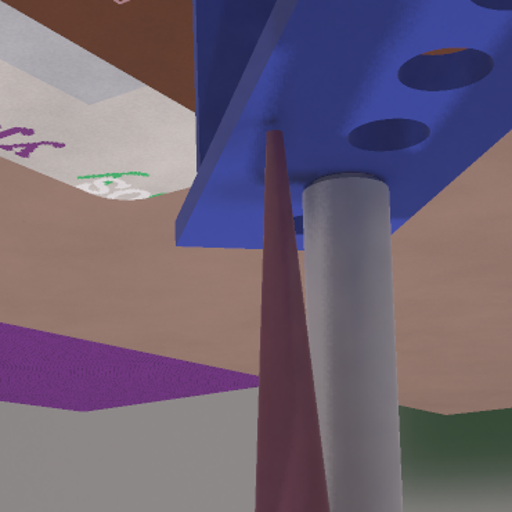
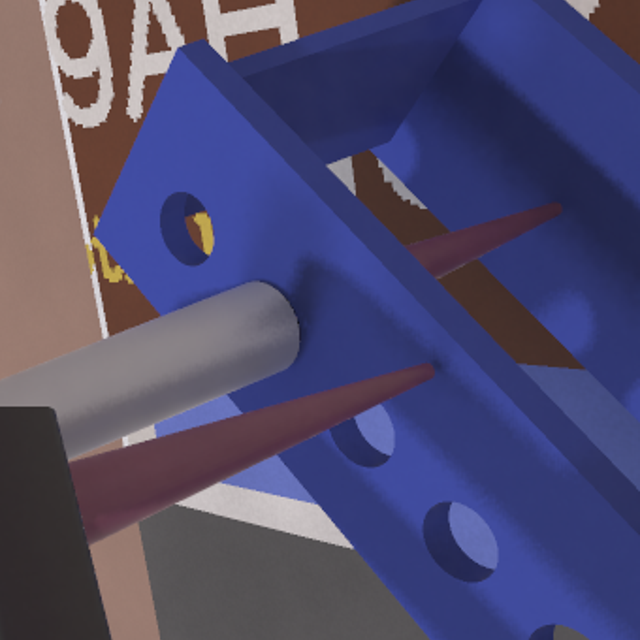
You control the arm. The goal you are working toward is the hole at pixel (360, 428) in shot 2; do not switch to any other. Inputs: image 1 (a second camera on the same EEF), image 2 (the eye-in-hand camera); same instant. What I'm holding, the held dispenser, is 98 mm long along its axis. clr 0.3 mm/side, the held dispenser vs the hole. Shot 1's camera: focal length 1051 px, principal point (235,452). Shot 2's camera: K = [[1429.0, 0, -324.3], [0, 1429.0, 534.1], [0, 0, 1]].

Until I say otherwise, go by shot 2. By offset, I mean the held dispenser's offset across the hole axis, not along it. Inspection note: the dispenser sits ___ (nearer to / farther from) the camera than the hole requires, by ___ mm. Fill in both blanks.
Nearer to, 15 mm
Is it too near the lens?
Yes
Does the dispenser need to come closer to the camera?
No.
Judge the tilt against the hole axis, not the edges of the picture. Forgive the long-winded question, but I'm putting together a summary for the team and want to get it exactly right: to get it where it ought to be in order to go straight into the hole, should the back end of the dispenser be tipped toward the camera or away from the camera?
Toward
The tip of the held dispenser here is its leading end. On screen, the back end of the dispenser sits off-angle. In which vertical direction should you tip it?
Down
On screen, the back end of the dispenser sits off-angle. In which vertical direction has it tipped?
Up
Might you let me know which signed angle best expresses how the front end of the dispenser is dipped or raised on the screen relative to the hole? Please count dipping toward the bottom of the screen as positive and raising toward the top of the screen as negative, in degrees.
+2°
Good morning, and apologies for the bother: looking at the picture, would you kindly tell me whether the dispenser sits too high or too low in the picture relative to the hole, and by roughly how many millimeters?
Too high, by 3 mm
